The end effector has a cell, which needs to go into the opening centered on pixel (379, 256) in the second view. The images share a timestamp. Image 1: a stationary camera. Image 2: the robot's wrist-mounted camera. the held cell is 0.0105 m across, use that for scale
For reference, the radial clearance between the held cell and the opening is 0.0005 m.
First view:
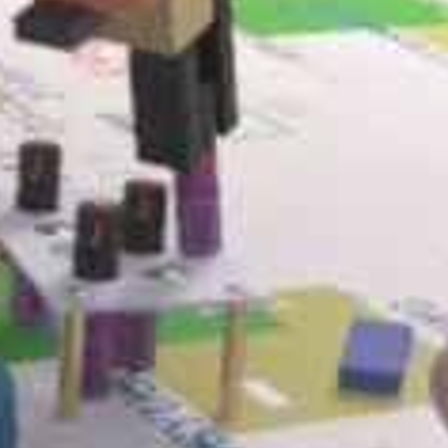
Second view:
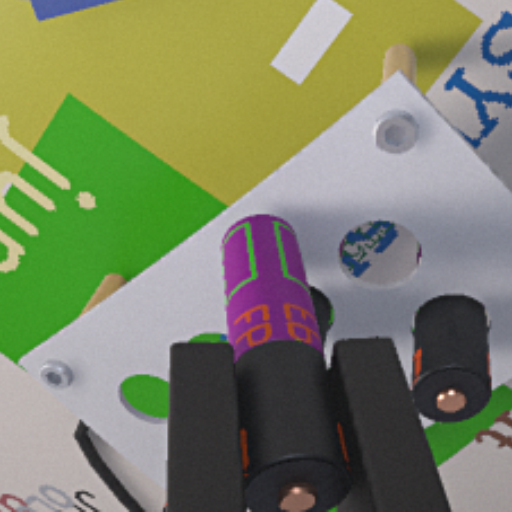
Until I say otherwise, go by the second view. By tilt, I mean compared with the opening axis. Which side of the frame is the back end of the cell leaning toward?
Right

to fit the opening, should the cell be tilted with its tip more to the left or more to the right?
right

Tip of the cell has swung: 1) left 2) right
1

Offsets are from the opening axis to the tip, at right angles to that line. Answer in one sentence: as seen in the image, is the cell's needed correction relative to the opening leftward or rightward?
Its needed correction is rightward.

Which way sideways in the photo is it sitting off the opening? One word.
left
